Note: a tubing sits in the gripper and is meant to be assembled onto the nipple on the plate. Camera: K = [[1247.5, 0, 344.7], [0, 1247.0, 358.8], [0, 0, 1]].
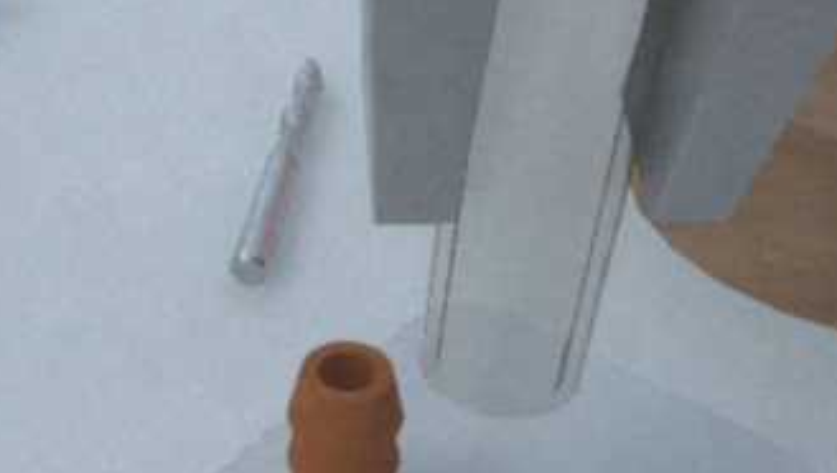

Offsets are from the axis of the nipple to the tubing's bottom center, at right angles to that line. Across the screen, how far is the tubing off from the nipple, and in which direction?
15.7 mm to the right

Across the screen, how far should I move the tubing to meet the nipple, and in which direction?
15.7 mm to the left

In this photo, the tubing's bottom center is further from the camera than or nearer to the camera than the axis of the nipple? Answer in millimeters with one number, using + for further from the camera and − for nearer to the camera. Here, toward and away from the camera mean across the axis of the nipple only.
-0.3

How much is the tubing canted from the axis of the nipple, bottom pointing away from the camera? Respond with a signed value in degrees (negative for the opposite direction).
0

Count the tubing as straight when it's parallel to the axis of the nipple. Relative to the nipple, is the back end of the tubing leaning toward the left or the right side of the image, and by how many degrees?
Toward the right side, 2 degrees
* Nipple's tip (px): [347, 371]
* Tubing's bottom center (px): [499, 364]
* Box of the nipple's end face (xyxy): [300, 340, 394, 403]
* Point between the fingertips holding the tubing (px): [541, 153]
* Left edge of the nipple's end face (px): [300, 366]
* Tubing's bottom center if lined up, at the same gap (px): [348, 348]
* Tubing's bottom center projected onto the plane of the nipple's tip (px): [496, 387]
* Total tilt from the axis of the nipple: 2°
